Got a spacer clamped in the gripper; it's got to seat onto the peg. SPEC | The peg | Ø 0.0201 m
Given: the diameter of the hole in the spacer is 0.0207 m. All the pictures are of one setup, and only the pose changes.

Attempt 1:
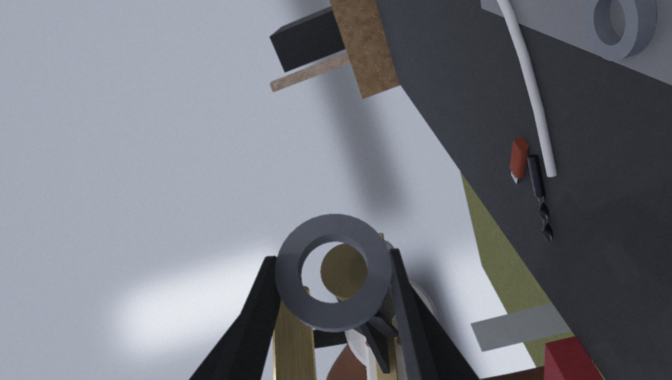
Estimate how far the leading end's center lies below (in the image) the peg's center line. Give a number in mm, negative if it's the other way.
6.1

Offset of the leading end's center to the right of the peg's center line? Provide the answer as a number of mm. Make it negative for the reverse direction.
0.1

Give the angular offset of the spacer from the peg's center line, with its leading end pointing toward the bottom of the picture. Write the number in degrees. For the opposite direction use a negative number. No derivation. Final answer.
2.3
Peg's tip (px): (346, 269)

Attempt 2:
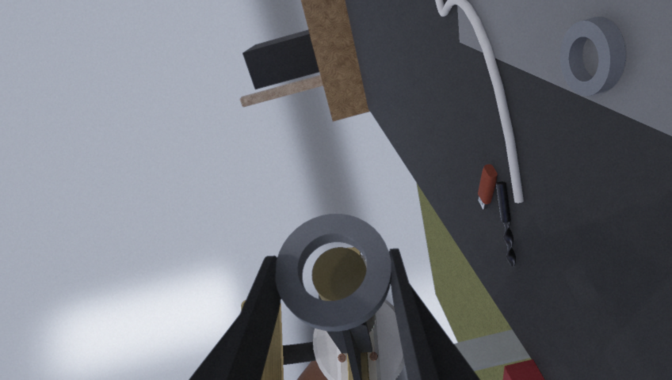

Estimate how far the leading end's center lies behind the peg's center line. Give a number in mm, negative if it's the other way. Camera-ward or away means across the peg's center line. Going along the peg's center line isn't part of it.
-5.5

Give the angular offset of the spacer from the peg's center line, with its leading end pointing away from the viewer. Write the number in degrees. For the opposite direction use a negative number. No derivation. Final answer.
-2.0
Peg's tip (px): (339, 273)

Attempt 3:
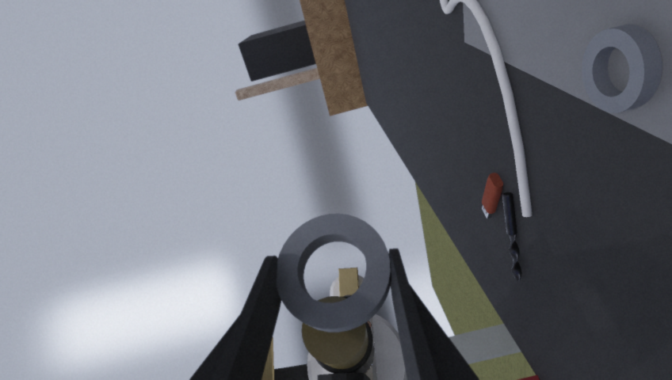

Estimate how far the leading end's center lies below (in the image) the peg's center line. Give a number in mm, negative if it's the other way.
-15.1

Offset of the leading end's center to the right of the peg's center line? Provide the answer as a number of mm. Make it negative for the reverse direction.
1.6

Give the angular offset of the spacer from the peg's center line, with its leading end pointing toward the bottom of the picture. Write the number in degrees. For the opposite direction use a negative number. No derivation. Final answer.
-0.3
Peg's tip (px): (333, 328)
